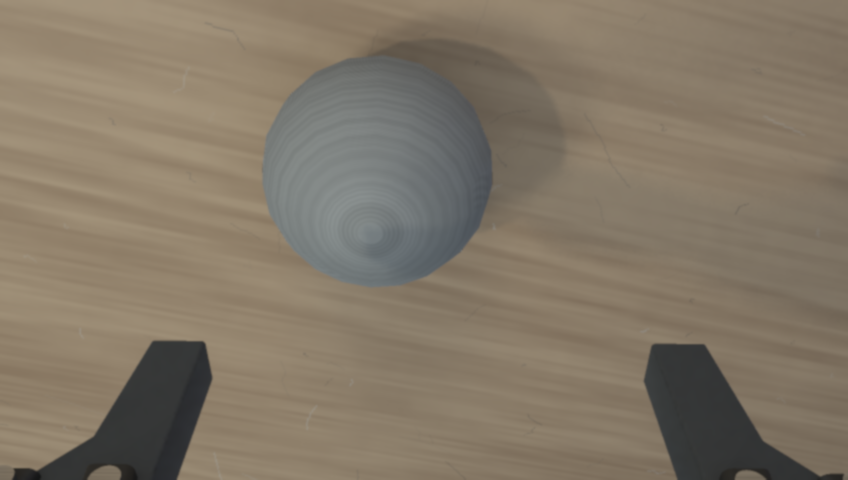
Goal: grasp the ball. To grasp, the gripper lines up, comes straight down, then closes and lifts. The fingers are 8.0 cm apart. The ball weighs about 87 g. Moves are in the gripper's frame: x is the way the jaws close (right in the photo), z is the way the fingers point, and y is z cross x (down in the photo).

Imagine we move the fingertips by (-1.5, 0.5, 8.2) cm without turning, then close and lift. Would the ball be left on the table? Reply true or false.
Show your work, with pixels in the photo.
Open fingertips: (233, 174) and (519, 175)
Their height above the table: 3.8 cm
Way in: clear.
The fingers overlap it by 2.7 cm from their tips.
Width at the pads: 6.3 cm
Once gripped, the pads press on it about 10° from head-on.
Weight: about 87 g
Center of mass: (378, 172), 0.2 cm horizontally from the middle of where it's gripped
The pads can hold that.
Answer: false

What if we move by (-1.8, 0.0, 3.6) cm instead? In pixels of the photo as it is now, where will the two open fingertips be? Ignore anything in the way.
(169, 252) and (528, 254)

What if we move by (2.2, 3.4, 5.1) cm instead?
(358, 327) and (660, 329)
